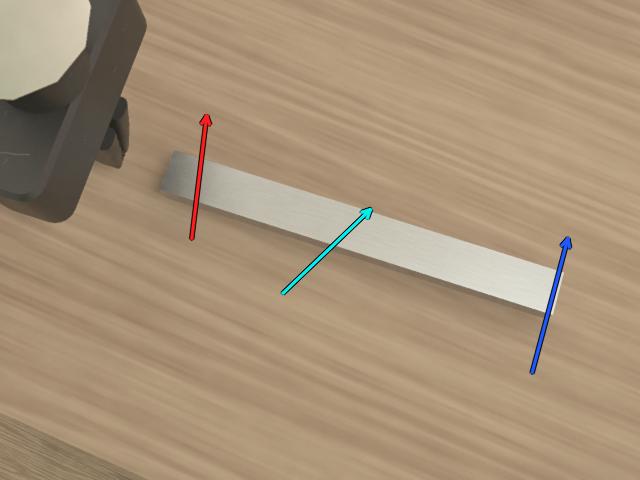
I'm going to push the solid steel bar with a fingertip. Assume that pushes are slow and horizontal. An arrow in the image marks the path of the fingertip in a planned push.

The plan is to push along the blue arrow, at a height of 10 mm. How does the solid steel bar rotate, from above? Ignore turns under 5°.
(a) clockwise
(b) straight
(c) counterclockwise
c
